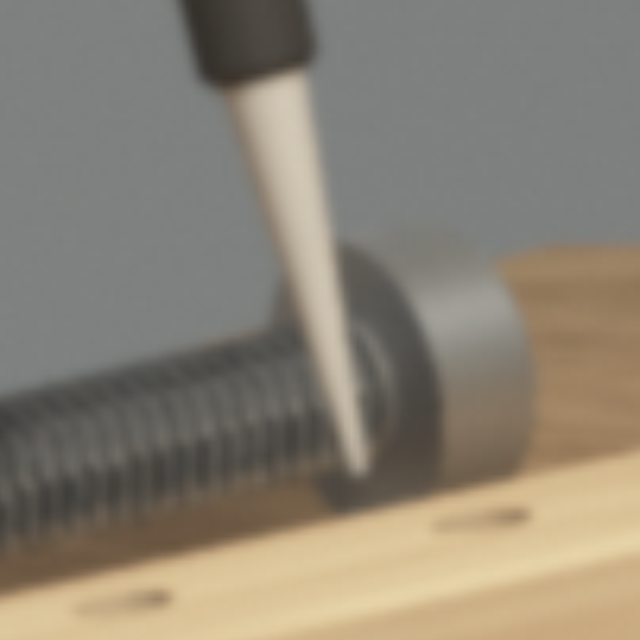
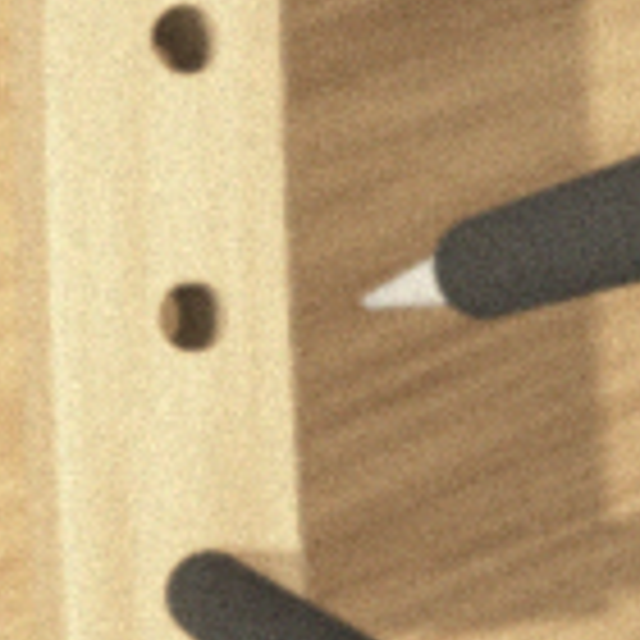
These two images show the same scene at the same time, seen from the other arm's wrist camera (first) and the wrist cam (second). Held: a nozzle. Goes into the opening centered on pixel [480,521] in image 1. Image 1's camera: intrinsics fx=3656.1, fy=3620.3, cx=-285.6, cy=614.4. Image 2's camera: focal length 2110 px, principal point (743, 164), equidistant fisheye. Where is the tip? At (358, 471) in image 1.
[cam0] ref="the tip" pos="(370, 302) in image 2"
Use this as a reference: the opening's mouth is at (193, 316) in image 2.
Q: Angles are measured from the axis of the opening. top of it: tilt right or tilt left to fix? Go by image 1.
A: right

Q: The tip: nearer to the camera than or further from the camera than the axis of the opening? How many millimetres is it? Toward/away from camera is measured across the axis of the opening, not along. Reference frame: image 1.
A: Further, 16.6 mm

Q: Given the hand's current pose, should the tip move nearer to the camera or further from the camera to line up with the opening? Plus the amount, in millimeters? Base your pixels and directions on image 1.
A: Nearer, 16.6 mm

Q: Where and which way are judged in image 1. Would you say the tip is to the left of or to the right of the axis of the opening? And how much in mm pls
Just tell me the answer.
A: Left, 8.6 mm

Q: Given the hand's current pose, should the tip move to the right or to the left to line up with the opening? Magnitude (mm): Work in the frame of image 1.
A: Right, 8.6 mm

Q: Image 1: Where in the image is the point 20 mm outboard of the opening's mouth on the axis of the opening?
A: (447, 259)

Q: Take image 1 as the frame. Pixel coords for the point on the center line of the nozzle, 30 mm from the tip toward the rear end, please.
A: (268, 106)

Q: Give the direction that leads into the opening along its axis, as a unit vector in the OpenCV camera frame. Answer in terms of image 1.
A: [0.17, 0.96, 0.21]

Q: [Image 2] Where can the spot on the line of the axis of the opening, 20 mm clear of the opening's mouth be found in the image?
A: (228, 317)

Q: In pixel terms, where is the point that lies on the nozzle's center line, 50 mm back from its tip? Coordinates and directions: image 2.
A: (552, 246)

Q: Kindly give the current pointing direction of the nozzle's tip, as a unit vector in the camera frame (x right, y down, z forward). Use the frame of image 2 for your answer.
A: [-0.47, 0.15, 0.87]

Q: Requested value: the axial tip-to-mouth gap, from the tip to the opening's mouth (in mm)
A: 1.6 mm

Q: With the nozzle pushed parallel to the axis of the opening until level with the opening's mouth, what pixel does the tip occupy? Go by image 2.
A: (366, 302)

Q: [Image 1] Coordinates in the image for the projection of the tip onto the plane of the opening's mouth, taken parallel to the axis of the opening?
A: (361, 490)
